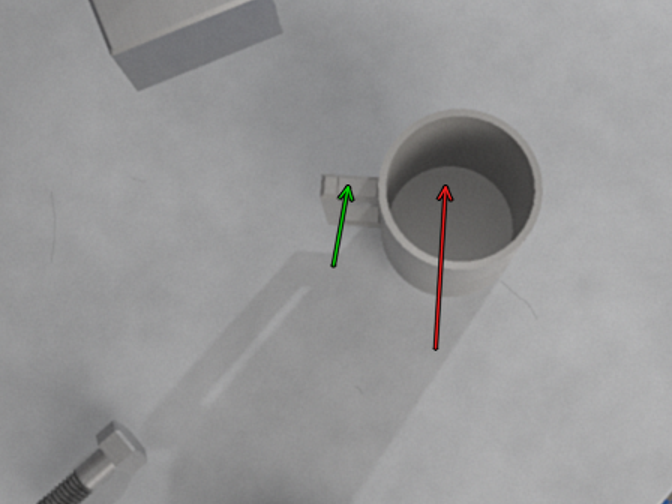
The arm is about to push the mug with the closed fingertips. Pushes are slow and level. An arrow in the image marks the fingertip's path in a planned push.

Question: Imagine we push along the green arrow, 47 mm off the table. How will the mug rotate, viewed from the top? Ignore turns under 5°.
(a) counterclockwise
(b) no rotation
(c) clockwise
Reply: c
